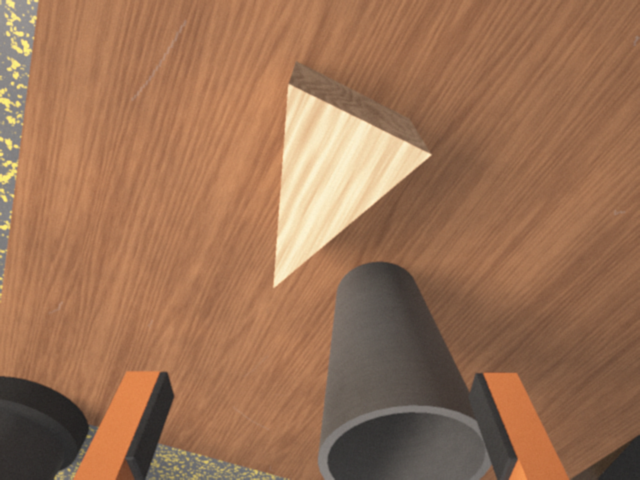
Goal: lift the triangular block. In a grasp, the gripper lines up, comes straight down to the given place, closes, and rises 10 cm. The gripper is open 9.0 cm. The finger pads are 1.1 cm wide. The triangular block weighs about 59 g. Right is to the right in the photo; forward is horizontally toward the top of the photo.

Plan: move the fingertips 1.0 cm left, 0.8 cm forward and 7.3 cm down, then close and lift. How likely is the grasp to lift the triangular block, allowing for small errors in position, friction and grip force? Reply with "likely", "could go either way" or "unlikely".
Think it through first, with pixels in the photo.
Open fingertips: (195, 234) and (400, 235)
Their height above the table: 3.0 cm
Way in: clear.
The fingers overlap it by 1.5 cm from their tips.
Width at the pads: 2.0 cm
Once gripped, the pads press on it about 20° from head-on.
Weight: about 59 g
Center of mass: (327, 163), 3.3 cm horizontally from the middle of where it's gripped
The pads can hold that.
Answer: likely

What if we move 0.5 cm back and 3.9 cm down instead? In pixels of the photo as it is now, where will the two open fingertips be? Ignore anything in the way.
(204, 309) and (436, 309)
